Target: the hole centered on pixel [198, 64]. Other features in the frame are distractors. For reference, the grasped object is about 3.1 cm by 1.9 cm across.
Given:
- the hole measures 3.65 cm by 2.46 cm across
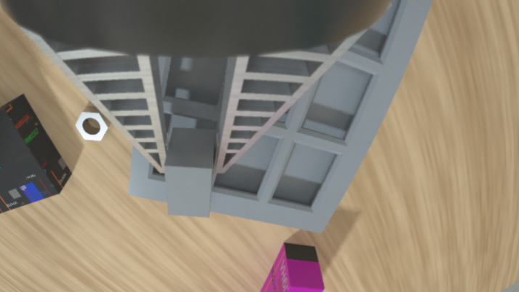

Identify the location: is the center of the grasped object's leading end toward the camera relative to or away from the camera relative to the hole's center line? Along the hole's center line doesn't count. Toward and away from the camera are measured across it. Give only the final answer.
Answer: Away
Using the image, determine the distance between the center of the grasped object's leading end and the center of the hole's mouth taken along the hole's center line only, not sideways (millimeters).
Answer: 4.0
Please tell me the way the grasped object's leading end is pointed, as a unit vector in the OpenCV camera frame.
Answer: [0.08, -0.74, 0.66]
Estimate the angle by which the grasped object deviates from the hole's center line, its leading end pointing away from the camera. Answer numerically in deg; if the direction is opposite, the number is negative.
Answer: -10
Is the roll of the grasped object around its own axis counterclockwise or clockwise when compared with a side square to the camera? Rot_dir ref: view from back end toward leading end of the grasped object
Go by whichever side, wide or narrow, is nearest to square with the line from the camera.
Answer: Counterclockwise
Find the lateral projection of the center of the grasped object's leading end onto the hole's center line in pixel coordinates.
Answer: [197, 67]
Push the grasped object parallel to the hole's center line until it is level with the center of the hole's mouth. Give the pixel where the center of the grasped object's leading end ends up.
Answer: [194, 150]
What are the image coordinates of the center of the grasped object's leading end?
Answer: [193, 154]
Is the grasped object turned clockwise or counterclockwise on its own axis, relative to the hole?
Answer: Counterclockwise
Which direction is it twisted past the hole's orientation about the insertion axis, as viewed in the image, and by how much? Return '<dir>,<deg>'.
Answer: counterclockwise,10
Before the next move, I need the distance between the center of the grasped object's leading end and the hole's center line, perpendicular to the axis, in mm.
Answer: 42.9
